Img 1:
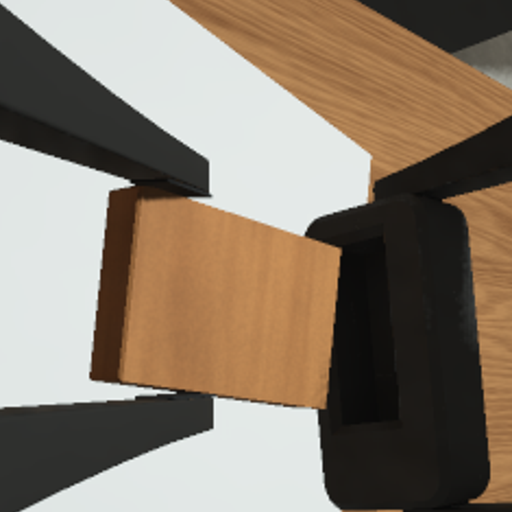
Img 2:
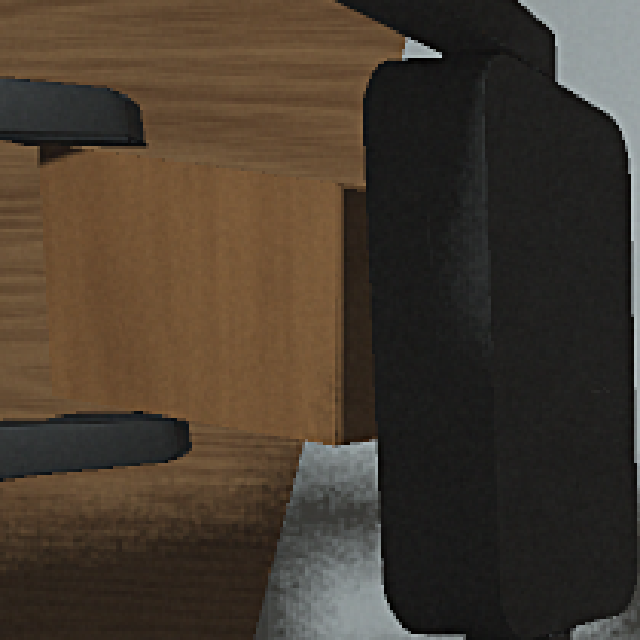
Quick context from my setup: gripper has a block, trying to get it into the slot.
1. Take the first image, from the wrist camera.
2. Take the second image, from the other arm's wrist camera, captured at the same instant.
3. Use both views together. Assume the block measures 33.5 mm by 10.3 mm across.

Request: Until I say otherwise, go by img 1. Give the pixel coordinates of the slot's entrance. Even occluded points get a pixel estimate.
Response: (356, 332)
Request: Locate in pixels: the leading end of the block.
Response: (318, 329)
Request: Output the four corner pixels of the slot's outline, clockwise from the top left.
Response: (320, 248), (377, 234), (394, 420), (336, 426)
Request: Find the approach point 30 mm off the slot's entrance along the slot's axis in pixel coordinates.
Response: (250, 327)
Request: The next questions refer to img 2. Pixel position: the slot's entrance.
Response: (464, 318)
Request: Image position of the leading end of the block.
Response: (366, 318)
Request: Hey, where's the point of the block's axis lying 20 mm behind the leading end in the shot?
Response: (236, 298)
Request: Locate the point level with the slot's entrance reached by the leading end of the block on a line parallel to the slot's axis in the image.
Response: (457, 317)
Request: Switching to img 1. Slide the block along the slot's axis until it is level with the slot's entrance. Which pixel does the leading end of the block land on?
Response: (361, 331)
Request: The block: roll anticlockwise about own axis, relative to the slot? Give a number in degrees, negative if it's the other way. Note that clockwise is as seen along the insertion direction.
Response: -7
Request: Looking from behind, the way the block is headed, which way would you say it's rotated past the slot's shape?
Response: Clockwise.
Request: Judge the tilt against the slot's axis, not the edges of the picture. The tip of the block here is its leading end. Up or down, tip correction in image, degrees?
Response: Up 8°
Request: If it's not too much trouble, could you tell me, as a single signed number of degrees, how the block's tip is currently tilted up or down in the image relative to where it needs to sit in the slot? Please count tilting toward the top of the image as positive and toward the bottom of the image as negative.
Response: -8°
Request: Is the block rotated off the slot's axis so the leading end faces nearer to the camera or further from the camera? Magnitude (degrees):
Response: 3° nearer
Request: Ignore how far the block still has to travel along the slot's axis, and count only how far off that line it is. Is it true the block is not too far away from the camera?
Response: Yes
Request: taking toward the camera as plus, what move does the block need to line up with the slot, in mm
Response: -1.6 mm
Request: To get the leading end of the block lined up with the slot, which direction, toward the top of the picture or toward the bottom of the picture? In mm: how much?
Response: 0.2 mm down
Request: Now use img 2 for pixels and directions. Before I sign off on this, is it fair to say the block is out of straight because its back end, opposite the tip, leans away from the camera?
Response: Yes
